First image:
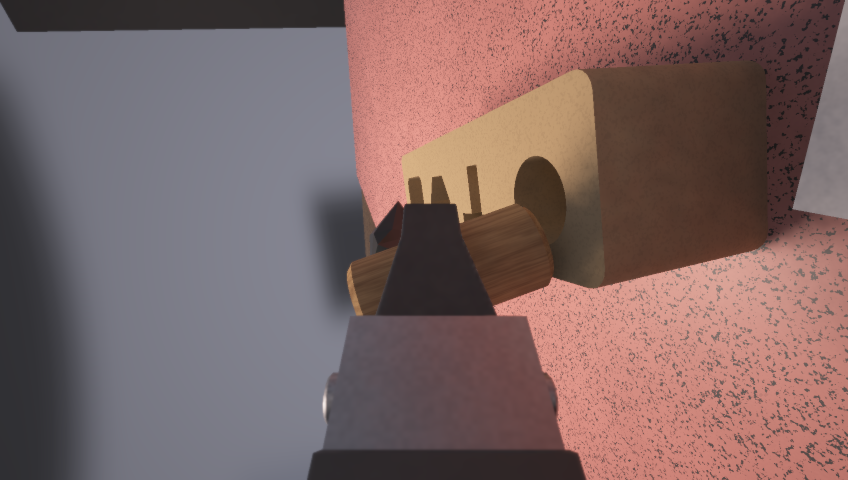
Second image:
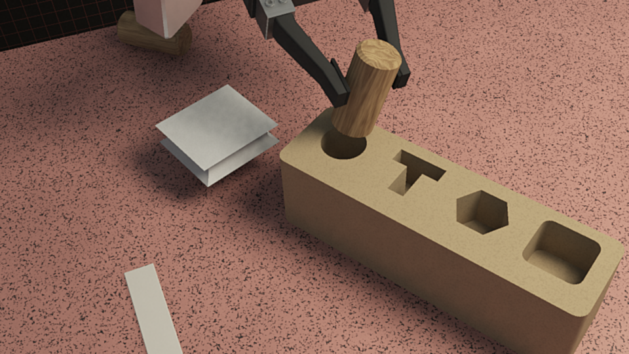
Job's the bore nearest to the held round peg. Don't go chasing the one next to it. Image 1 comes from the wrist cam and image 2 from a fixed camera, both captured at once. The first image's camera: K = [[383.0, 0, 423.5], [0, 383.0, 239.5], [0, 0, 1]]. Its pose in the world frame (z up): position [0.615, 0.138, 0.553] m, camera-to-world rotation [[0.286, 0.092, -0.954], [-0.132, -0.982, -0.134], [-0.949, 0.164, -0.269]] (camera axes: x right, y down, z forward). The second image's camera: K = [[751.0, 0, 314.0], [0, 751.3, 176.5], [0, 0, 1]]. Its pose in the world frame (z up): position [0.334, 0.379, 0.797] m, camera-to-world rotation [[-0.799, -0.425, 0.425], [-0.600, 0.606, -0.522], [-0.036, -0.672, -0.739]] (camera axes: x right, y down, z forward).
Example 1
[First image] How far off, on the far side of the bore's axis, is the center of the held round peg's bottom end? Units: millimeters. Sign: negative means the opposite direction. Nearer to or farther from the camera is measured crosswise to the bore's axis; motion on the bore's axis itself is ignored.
-1
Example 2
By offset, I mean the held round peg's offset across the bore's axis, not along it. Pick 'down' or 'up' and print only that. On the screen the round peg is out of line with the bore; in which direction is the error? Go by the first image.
down
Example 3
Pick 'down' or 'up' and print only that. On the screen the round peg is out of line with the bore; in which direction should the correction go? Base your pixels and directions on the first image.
up
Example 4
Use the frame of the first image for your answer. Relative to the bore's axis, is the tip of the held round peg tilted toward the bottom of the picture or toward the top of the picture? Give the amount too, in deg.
10° up
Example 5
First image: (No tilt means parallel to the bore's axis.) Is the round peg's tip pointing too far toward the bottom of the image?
No
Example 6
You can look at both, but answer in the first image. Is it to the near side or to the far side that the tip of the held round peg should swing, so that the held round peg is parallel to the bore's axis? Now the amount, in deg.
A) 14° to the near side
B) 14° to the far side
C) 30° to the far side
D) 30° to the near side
B
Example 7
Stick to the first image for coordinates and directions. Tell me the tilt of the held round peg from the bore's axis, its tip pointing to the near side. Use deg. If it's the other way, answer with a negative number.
+14
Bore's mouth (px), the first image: (537, 201)
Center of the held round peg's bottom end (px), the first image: (535, 242)
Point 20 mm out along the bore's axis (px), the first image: (476, 211)
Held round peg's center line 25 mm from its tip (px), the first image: (455, 271)
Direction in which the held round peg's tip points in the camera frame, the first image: [0.94, -0.34, 0.03]
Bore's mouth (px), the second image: (343, 142)
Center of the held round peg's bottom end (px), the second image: (350, 124)
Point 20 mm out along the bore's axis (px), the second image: (343, 117)
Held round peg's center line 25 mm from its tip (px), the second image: (363, 92)
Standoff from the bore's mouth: 4 mm
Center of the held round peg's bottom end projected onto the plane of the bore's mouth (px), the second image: (350, 129)
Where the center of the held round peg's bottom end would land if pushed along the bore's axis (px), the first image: (546, 240)
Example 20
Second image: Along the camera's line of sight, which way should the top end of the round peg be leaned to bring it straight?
Toward the camera
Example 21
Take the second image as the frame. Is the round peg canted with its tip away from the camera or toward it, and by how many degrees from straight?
Tip toward the camera, 3°
